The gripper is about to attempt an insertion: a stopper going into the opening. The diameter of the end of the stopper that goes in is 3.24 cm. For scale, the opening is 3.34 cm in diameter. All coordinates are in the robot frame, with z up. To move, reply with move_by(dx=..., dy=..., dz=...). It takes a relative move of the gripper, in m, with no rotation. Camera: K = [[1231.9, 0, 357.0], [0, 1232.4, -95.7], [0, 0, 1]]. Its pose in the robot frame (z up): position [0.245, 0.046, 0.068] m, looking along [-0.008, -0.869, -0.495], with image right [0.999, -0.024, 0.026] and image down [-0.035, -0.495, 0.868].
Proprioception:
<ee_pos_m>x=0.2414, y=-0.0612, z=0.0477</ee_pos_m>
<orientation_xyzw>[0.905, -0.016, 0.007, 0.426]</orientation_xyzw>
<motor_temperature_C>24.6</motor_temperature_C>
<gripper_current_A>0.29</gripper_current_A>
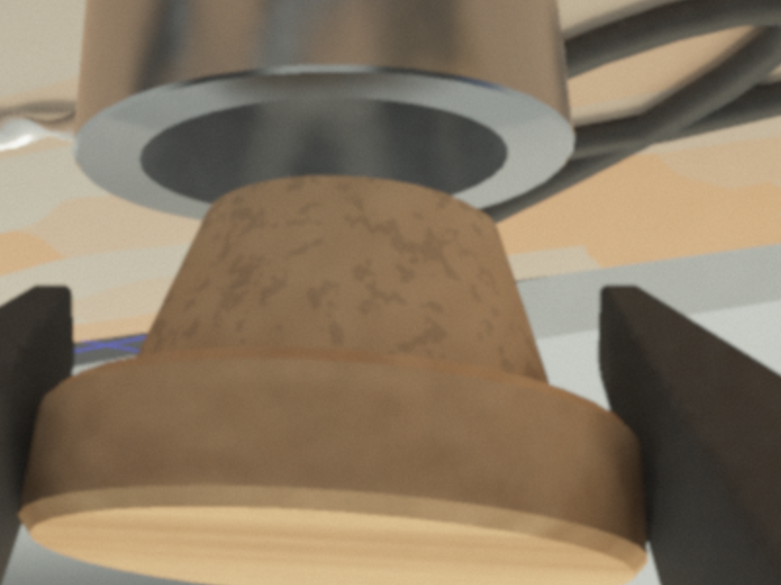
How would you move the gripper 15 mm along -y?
move_by(dx=0.0000, dy=-0.0150, dz=0.0000)
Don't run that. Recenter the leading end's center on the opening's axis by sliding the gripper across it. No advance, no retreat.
move_by(dx=-0.0024, dy=-0.0051, dz=0.0000)
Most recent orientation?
[0.905, -0.016, 0.007, 0.426]
